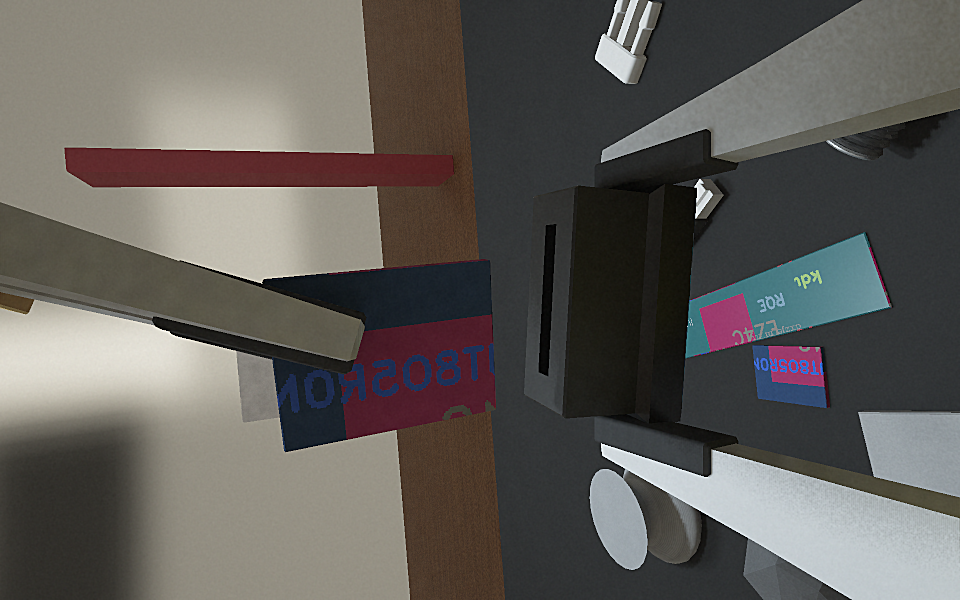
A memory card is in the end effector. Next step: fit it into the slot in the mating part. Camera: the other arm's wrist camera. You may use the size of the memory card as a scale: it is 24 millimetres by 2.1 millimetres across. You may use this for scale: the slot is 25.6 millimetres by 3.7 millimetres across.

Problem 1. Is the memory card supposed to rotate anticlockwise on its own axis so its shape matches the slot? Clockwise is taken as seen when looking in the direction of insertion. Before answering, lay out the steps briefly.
Across its leading end, its midline runs from [487, 259] to [494, 407]
Matched to the slot, that would run from [485, 259] to [496, 409]
So it's rolled about 5° clockwise
=> Yes
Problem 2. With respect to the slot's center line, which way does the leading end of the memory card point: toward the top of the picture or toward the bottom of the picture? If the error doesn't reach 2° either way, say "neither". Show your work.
Leading end at [491, 335]
30 mm back along its center line: [289, 365]
If it were straight, that would be at [287, 337]
The difference has a component of 28.2 px toward the bottom of the picture
At about 7.33 px/mm, that's 28.2 / 7.33 = 3.8 mm
Its rear end leans asin(3.8 / 30) = 7° that way, so its leading end points toward the top of the picture
=> Up
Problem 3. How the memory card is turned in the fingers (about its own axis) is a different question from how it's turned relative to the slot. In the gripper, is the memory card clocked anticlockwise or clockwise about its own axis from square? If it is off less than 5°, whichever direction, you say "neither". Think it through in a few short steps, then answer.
Across its leading end, its midline runs from [487, 259] to [494, 407]
Square in the fingers, that would run from [479, 260] to [503, 412]
So it's rolled about 18° clockwise
=> Clockwise
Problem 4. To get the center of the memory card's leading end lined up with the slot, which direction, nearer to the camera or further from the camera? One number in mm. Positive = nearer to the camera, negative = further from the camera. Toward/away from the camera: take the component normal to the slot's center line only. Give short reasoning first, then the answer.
Leading end at [491, 335], slot at [547, 300]
Gap along the axis ≈ 11.5 mm
Pushed straight in, it lands at [555, 335]
Its miss has a component of 8.7 px nearer to the camera
Scale that way ≈ 2.9 px/mm
Offset = 8.7 / 2.9 = 3.0 mm
=> -3.0
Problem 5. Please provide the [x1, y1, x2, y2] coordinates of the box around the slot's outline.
[538, 223, 556, 376]
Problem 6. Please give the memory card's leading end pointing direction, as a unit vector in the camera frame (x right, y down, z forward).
[0.93, -0.11, 0.35]
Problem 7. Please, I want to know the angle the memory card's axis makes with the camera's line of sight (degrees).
69
